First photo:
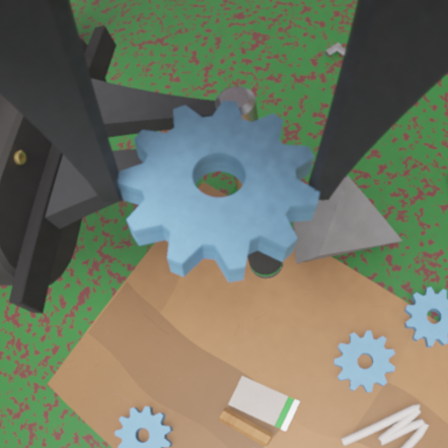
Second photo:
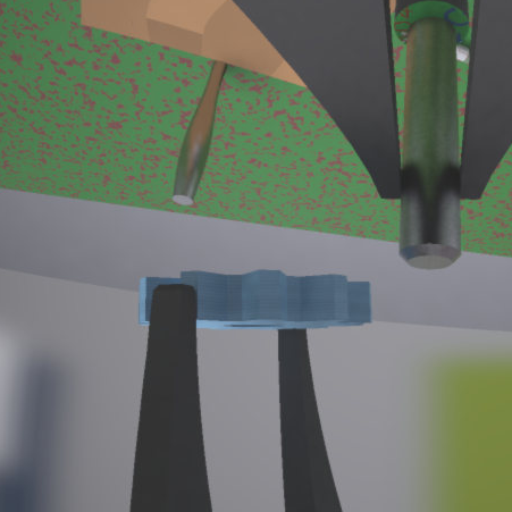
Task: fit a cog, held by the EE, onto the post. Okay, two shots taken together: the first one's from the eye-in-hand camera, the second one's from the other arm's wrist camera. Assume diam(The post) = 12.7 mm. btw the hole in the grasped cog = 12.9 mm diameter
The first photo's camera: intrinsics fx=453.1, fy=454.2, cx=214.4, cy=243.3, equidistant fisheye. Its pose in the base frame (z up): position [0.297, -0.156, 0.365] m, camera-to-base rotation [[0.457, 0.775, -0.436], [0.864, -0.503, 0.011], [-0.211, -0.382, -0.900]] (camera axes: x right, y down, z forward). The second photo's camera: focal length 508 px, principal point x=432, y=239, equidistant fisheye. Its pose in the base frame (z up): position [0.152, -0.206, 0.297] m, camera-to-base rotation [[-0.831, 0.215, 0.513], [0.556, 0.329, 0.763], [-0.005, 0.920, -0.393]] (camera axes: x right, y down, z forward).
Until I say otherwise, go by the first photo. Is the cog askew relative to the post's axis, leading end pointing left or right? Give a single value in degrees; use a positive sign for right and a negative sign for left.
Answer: -10

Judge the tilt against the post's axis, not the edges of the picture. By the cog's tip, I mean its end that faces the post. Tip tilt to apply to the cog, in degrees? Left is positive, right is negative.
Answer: -10°

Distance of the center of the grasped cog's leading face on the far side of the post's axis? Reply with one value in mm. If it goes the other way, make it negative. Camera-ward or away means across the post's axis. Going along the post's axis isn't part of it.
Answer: -35.0

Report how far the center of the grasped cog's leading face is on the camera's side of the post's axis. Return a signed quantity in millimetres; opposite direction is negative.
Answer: 35.0
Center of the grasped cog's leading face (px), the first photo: x=218, y=192
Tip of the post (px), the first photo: x=234, y=97
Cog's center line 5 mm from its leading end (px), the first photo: x=218, y=181
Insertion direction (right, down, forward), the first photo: [0.17, 0.38, 0.91]
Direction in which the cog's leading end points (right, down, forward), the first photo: [0.01, 0.43, 0.90]
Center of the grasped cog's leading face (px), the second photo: x=253, y=287
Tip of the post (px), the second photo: x=430, y=262
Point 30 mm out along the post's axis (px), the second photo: x=429, y=412
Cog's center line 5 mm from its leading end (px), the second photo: x=254, y=311
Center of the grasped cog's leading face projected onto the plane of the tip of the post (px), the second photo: x=256, y=260
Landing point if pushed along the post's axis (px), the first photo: x=222, y=202
